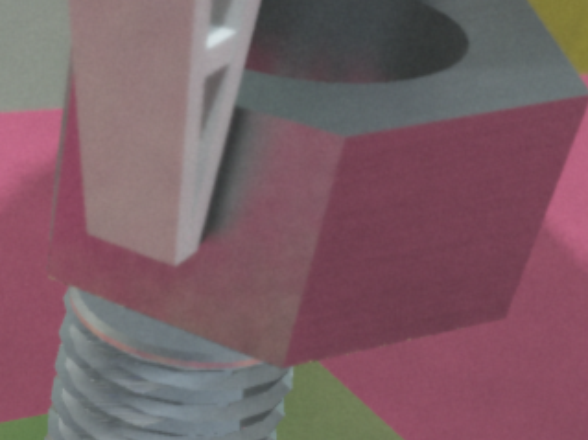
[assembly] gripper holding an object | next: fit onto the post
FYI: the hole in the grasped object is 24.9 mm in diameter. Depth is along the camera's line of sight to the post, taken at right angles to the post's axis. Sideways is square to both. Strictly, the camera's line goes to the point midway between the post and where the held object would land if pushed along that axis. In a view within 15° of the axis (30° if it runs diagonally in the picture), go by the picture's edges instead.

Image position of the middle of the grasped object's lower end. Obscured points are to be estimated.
[258, 237]

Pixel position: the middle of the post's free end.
[187, 292]

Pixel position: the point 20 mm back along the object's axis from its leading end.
[308, 29]

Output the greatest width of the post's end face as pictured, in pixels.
225 px

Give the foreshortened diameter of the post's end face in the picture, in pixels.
110 px

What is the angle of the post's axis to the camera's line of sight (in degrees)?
59.7°

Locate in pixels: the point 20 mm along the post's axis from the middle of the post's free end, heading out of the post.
[226, 103]

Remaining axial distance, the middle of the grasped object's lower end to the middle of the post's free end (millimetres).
8.4 mm

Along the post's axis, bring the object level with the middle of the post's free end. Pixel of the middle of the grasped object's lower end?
[240, 313]

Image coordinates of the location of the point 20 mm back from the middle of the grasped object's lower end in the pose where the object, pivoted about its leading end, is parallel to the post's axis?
[308, 29]

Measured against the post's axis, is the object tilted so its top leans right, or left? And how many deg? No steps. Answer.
0.0°

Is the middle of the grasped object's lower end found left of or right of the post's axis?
right

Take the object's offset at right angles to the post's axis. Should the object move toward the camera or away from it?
away

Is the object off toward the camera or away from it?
toward
